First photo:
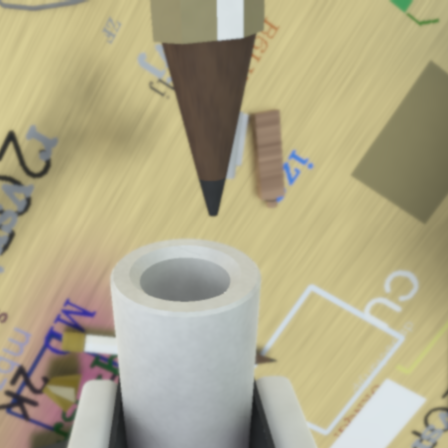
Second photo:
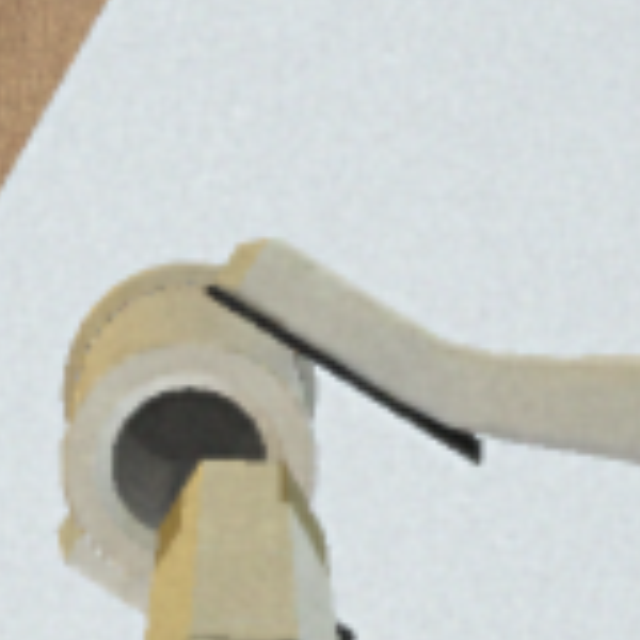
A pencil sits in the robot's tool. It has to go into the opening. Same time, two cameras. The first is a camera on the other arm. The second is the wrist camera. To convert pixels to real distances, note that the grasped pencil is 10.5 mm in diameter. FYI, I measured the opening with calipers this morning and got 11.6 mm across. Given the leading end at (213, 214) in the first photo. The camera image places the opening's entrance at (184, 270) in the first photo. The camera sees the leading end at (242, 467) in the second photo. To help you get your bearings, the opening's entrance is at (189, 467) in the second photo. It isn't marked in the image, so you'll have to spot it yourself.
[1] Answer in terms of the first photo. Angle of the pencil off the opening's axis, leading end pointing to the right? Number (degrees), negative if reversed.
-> 2
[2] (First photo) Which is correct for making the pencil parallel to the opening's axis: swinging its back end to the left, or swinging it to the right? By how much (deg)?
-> 2 degrees right
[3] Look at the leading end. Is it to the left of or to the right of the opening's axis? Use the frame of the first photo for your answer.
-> Right
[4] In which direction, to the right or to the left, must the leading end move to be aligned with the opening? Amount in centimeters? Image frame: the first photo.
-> 0.34 cm left
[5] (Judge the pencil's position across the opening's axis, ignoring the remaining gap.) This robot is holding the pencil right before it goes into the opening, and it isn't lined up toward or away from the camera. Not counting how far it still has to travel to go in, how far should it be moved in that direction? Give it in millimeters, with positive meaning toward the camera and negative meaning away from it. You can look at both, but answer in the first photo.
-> -2.1 mm
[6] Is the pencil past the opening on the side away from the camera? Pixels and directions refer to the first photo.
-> No
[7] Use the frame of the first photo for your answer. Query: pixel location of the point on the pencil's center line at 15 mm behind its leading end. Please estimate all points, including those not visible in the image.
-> (209, 74)
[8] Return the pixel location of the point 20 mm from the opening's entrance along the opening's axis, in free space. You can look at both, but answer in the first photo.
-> (182, 107)
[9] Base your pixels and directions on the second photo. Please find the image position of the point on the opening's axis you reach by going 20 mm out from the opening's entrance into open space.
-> (189, 522)
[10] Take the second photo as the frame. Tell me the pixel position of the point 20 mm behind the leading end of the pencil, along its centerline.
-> (241, 537)
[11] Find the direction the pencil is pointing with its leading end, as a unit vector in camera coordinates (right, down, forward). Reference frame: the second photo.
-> [0.07, -0.25, 0.97]
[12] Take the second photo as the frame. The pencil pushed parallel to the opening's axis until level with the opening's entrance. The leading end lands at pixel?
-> (240, 446)
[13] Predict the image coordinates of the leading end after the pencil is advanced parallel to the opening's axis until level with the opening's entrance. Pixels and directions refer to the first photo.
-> (212, 279)
